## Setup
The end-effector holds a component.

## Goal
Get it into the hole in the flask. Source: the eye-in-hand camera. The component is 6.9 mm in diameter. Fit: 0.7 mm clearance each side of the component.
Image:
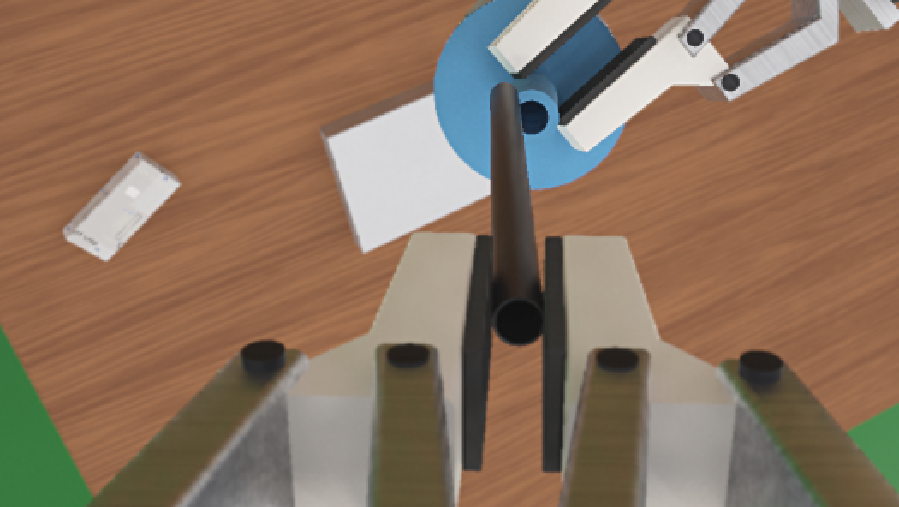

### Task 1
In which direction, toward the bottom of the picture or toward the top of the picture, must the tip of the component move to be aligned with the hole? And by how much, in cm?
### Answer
Down, 0.5 cm
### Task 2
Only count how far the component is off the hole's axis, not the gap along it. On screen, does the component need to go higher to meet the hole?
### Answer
No
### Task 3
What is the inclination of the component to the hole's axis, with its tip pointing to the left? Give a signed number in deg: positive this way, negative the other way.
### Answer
+2
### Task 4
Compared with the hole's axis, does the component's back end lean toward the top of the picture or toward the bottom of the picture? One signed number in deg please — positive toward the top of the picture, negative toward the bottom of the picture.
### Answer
-4
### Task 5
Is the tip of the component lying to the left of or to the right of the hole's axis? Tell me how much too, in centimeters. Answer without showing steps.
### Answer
Left, 0.6 cm
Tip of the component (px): (504, 96)
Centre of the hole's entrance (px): (531, 117)
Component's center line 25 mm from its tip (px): (506, 121)
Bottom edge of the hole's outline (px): (531, 134)
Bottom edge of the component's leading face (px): (504, 110)
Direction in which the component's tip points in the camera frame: [-0.05, -0.34, 0.94]
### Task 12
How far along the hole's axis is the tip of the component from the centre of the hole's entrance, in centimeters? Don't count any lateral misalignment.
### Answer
Can't tell exactly when looking along the axis: about 0 to 2.2 cm. A side view would settle it.
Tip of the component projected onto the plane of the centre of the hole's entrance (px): (504, 95)
